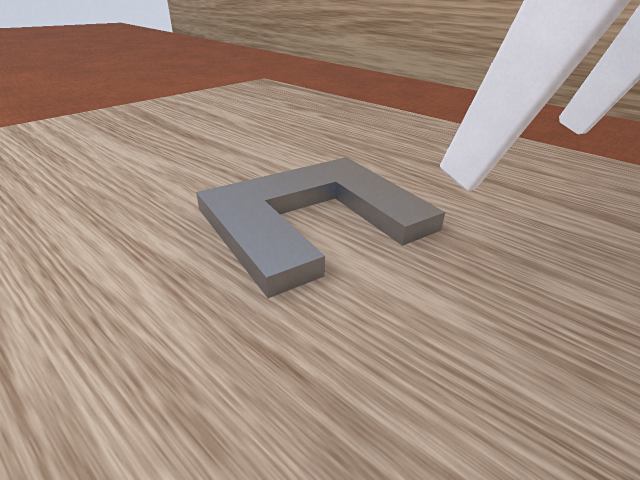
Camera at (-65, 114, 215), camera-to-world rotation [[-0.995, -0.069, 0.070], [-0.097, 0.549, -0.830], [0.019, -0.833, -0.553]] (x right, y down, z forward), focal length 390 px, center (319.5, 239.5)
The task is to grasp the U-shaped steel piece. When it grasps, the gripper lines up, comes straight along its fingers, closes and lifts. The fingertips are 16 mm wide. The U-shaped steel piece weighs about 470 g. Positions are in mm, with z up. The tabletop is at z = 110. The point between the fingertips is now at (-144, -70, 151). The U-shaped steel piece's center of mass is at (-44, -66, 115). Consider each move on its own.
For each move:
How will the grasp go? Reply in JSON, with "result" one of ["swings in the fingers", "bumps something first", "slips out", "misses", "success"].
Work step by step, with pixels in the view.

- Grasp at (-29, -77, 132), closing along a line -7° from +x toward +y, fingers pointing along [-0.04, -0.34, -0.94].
Open fingertips: (195, 157) and (382, 177)
Their height above the table: 22 mm
Way in: clear.
Between the pads: nothing. They close 9 mm short of it.
Answer: {"result": "misses"}

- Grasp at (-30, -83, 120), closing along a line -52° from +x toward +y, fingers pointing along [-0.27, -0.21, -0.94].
Open fingertips: (251, 154) and (343, 224)
Their height above the table: 10 mm
Way in: clear.
The fingers overlap it by 4 mm from their tips.
Width at the pads: 26 mm
Once gripped, the pads press on it head-on.
Weight: about 470 g
Center of mass: (310, 206)
The pads can hold that.
Answer: {"result": "success"}
